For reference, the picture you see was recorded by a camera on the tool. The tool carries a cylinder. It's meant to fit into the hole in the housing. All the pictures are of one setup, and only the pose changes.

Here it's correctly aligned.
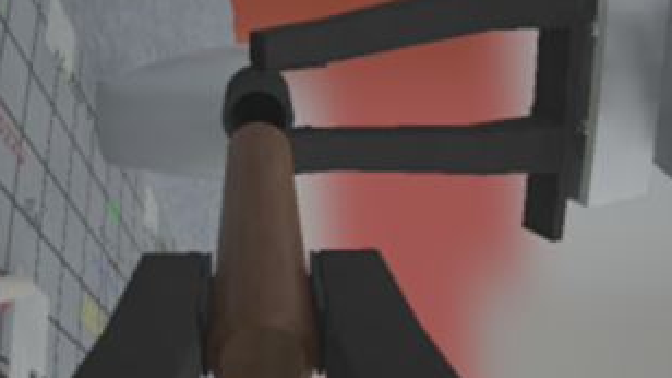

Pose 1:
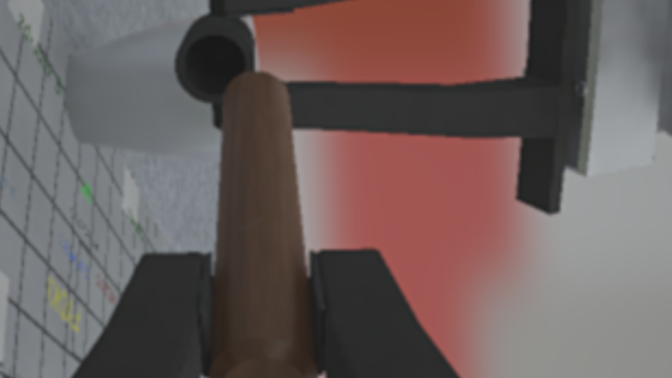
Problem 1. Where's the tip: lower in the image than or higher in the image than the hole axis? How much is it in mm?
4.9 mm lower
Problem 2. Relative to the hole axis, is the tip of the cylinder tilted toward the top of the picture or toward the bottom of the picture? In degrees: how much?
10 degrees up

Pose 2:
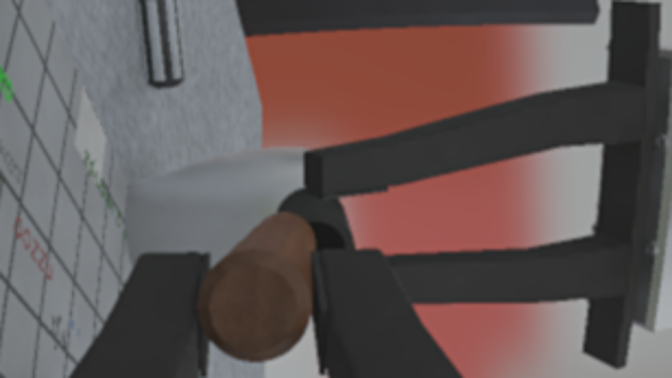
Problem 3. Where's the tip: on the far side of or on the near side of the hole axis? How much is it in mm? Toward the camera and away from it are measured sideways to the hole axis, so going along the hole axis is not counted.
3.3 mm to the near side
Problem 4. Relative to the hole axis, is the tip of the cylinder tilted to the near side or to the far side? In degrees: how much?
12 degrees to the far side

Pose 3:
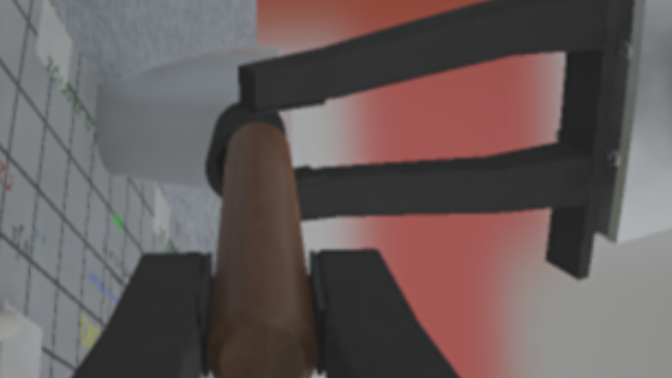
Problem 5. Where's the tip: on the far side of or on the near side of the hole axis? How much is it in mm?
5.5 mm to the near side
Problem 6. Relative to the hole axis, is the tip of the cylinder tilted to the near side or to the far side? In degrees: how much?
2 degrees to the far side

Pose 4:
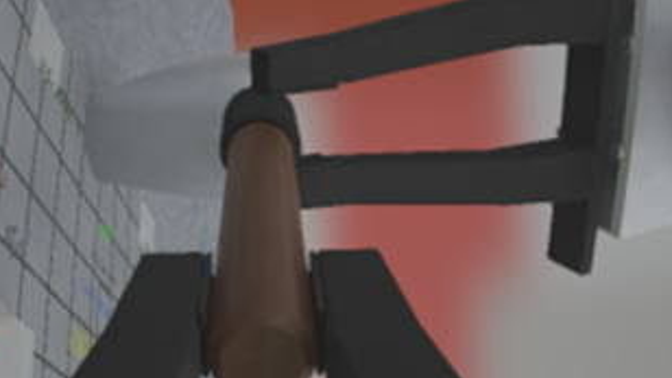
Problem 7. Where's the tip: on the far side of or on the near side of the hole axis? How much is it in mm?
0.0 mm
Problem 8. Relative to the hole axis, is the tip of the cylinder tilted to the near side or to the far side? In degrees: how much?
0 degrees

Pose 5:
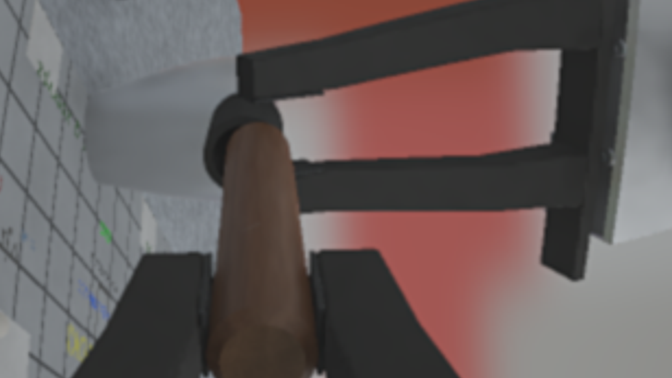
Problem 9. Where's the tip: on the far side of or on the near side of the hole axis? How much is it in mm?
1.8 mm to the near side
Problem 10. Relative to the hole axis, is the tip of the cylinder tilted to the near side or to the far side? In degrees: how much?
0 degrees
